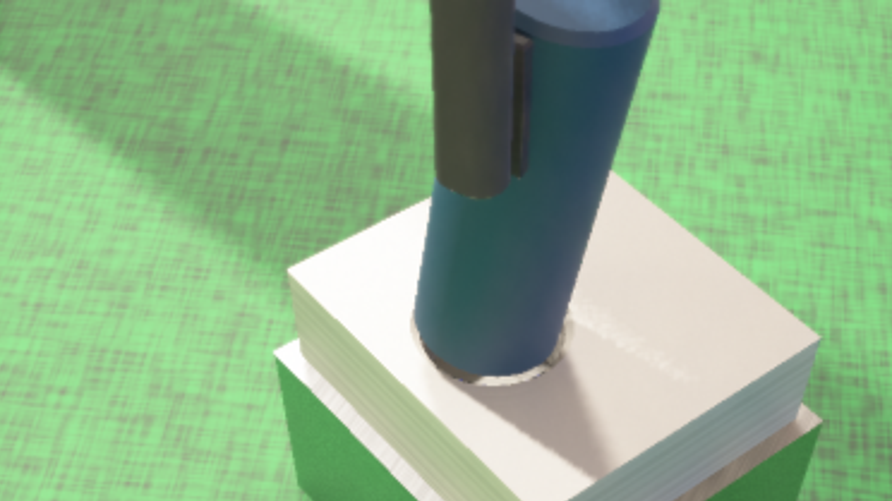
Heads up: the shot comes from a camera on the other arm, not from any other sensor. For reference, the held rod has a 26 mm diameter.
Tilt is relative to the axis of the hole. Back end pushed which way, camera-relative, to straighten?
Away from the camera.
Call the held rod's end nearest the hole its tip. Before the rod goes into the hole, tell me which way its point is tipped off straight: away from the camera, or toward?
Away
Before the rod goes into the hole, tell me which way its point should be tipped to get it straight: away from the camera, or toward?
Toward
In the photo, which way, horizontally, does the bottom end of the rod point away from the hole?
Left
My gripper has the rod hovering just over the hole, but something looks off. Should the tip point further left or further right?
Further right.
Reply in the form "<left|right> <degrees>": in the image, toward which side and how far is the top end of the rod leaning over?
right 9
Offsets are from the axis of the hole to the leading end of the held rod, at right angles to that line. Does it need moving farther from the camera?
Yes.
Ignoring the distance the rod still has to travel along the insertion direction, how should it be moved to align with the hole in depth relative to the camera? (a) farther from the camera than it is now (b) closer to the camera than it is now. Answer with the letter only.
a
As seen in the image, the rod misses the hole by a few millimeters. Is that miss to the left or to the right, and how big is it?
To the left, 1.1 mm
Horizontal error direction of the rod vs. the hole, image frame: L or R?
L
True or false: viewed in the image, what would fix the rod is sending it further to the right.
True
